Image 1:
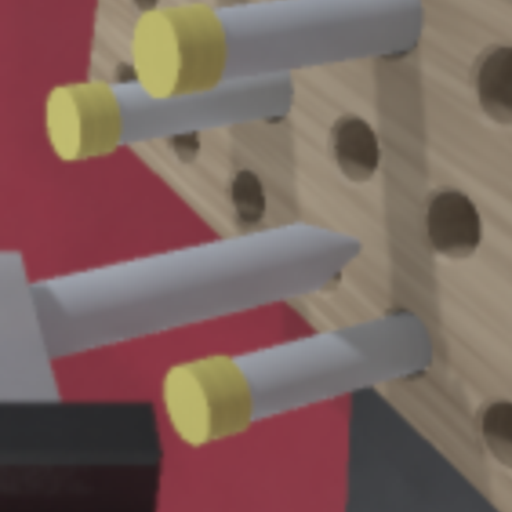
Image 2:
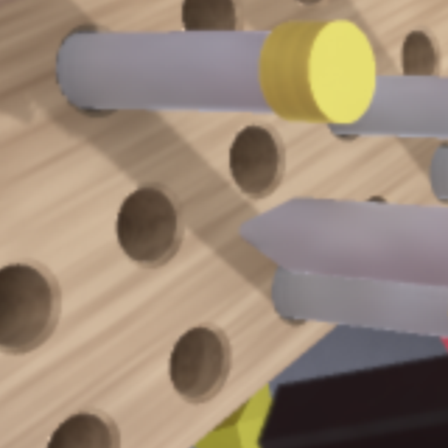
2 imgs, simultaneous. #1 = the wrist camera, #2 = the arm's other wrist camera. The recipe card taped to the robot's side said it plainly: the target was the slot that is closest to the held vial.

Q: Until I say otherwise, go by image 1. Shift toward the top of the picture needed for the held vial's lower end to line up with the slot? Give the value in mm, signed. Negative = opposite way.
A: -0.6
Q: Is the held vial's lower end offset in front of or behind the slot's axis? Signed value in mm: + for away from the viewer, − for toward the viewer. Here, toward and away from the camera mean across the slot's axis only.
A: +0.7
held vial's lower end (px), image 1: x=355, y=245
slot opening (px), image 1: x=448, y=226
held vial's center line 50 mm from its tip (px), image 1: x=96, y=308
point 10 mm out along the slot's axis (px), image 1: x=404, y=237
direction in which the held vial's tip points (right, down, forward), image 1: [0.91, -0.22, 0.36]
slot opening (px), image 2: x=151, y=225
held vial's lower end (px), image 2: x=246, y=230
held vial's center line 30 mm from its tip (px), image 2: x=399, y=243
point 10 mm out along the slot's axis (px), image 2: x=196, y=229
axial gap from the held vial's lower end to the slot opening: 20.0 mm
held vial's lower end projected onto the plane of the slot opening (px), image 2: x=155, y=222
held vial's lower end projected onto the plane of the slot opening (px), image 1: x=445, y=224
